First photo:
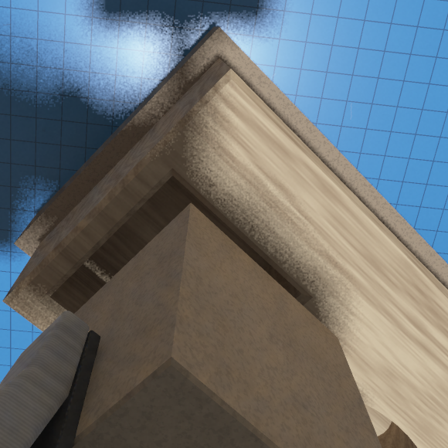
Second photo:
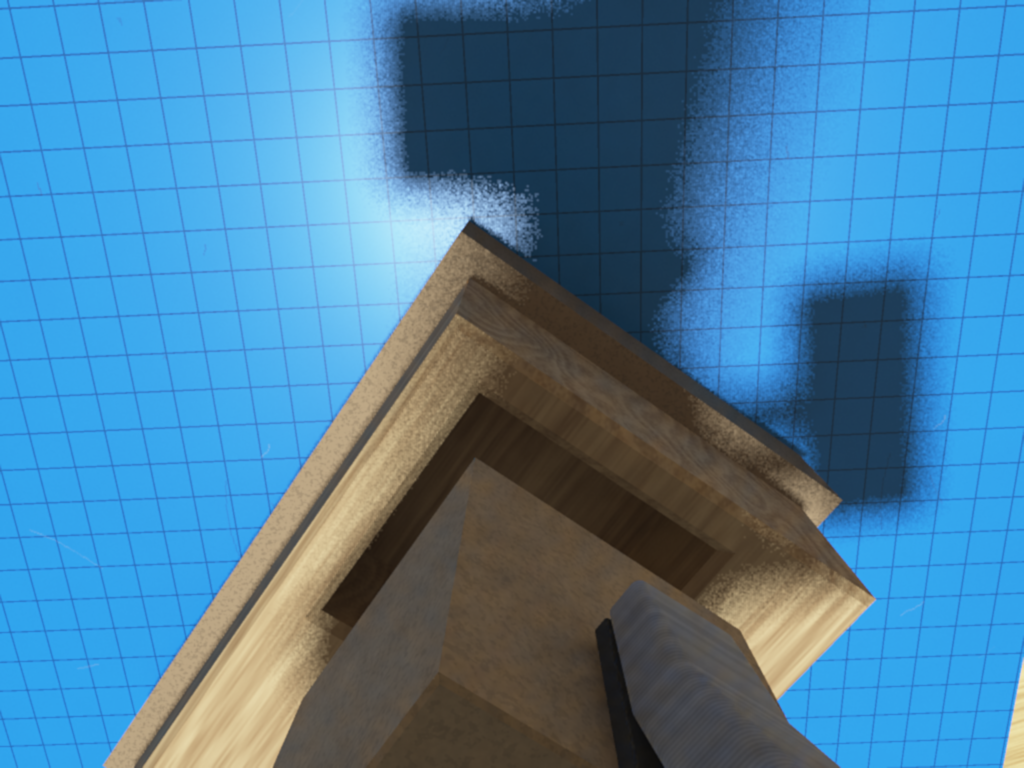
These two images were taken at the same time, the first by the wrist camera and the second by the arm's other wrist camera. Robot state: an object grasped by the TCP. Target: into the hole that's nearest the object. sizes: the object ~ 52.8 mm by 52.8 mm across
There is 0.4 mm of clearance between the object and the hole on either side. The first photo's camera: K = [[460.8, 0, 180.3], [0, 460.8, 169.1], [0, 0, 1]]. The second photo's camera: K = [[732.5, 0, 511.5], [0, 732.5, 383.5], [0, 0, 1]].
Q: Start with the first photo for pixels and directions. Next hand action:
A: Swing the object's back end 4° right, pivoting on its leading end. Move the object 5.1 mm left and 0.6 mm towards the camera. Then guide it straight in.
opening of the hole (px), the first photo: x=175, y=299
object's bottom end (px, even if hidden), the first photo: x=193, y=333
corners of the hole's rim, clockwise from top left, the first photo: x=47, y=300, x=172, y=177, x=303, y=297, x=177, y=401
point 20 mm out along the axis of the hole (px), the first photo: x=174, y=343
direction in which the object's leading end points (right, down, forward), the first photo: [0.07, -0.29, 0.95]
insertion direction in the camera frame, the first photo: [0.00, -0.30, 0.95]
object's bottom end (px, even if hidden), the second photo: x=517, y=663
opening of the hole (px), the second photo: x=516, y=586
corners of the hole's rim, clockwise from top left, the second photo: x=478, y=395, x=719, y=555, x=548, y=748, x=318, y=616
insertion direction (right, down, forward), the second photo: [0.00, -0.30, 0.96]
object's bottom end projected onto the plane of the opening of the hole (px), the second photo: x=517, y=610
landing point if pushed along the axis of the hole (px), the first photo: x=192, y=300
